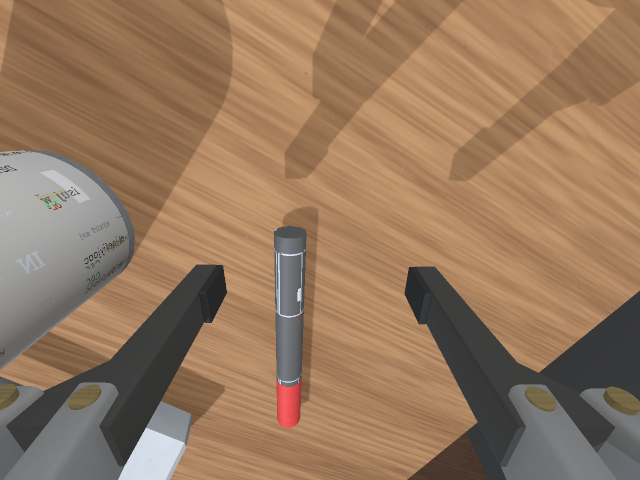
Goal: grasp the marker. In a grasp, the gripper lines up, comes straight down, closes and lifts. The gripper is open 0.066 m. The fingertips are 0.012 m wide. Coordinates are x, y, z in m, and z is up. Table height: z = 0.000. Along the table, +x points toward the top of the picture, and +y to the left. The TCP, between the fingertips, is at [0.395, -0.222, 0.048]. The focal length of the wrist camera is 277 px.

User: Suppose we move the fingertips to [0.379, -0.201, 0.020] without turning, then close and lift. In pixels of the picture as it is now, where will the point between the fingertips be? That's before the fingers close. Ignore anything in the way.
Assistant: [274, 277]

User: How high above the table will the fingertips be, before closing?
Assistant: 0.020 m

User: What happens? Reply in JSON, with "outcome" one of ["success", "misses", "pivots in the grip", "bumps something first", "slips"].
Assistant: {"outcome": "misses"}
